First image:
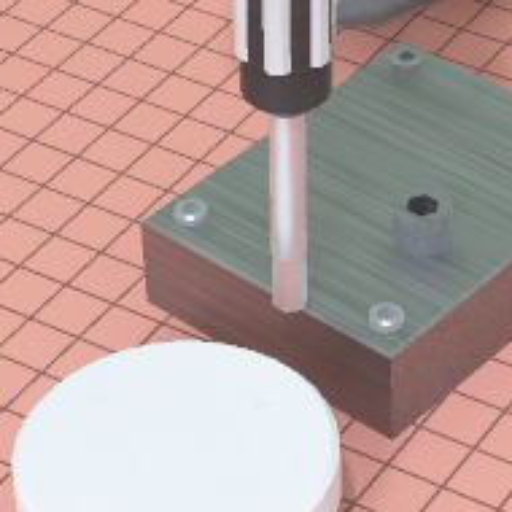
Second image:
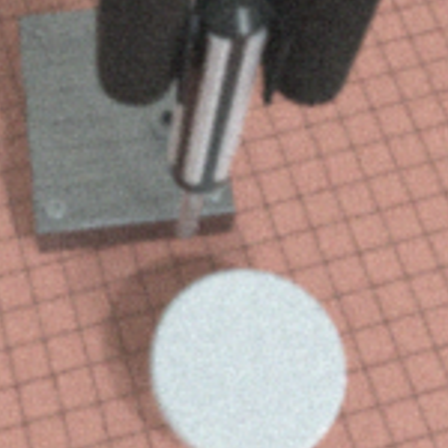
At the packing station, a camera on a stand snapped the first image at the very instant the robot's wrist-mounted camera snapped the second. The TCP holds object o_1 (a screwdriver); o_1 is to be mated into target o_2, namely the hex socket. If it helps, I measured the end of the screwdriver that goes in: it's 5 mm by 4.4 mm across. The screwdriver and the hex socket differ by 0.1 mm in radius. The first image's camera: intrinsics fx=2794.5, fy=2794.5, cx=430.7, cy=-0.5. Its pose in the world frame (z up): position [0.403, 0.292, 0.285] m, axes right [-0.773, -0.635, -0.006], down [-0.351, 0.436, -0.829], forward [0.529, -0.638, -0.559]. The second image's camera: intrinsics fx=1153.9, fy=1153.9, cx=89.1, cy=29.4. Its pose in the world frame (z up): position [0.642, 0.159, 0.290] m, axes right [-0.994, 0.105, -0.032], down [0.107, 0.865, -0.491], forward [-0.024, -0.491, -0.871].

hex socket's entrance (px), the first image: (422, 205)
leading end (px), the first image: (289, 303)
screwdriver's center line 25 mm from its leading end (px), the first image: (287, 167)
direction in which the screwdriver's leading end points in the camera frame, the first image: [-0.02, 0.82, 0.58]
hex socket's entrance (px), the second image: (169, 118)
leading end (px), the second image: (185, 230)
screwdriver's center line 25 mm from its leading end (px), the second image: (193, 191)
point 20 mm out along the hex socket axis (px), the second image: (171, 83)
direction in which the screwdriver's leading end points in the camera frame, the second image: [0.00, 0.49, 0.87]
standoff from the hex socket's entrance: 0 mm
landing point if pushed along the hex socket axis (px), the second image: (185, 230)
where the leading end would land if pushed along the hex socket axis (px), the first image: (289, 304)

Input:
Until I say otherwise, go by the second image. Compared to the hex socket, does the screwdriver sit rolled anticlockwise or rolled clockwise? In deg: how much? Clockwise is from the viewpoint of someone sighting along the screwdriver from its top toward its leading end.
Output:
clockwise, 6.0°

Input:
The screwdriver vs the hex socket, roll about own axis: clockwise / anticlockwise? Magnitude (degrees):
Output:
clockwise, 6.0°

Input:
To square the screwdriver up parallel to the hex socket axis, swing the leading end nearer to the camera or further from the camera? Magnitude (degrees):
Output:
further, 0.3°

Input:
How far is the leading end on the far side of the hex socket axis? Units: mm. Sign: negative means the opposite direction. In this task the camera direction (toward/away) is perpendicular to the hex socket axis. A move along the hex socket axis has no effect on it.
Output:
-29

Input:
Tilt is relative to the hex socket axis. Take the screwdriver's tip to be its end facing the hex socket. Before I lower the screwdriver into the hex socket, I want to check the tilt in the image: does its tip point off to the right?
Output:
No

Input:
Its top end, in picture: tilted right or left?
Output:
right

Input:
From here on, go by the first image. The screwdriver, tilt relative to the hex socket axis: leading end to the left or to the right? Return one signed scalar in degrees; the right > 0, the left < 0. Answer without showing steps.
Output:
-1.3
